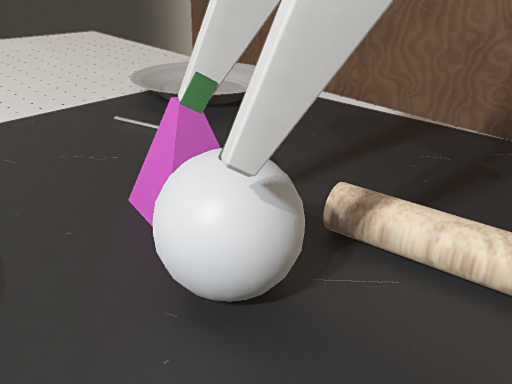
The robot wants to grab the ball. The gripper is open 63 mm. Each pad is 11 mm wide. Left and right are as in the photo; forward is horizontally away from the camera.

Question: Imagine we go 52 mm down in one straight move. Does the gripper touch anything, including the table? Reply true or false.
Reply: true
